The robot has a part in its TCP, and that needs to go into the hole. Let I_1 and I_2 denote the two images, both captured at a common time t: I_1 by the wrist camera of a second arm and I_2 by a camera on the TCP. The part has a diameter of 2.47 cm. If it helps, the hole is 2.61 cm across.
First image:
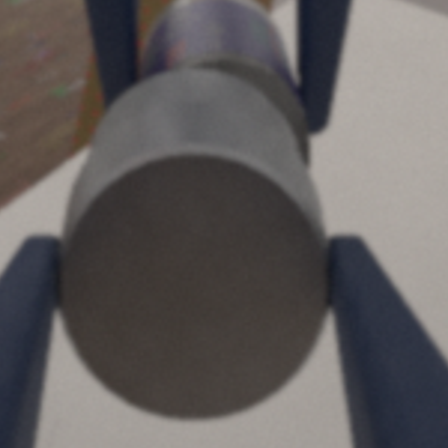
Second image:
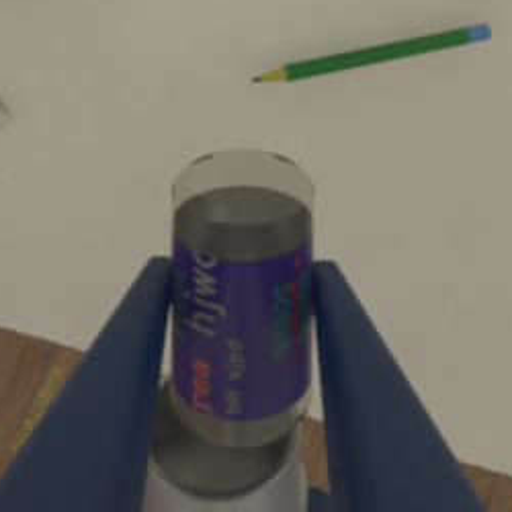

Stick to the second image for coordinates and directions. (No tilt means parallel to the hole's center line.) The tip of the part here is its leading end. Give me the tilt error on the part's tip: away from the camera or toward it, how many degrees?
Toward the camera, 5.8°
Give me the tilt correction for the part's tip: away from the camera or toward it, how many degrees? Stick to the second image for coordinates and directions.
Away from the camera, 5.8°
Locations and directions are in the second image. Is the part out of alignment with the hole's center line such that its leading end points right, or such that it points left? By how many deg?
Right, 0.7°
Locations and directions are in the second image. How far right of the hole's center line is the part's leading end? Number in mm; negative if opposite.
4.0
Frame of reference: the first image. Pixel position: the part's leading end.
(223, 158)
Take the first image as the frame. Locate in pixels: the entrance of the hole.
(193, 175)
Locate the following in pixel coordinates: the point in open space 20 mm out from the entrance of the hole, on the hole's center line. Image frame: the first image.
(193, 104)
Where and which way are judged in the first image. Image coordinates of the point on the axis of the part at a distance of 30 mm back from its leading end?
(216, 81)
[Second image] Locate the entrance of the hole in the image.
(218, 421)
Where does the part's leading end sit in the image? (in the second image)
(241, 400)
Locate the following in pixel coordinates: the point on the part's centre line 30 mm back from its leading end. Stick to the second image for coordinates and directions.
(242, 231)
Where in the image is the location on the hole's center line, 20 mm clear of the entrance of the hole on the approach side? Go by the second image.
(220, 317)
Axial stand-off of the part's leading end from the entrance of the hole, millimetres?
4.2 mm
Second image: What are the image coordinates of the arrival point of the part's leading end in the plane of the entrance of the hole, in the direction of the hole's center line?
(240, 422)
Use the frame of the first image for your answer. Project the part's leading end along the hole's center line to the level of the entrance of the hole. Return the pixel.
(223, 174)
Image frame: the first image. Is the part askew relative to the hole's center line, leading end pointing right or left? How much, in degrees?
Right, 0.9°
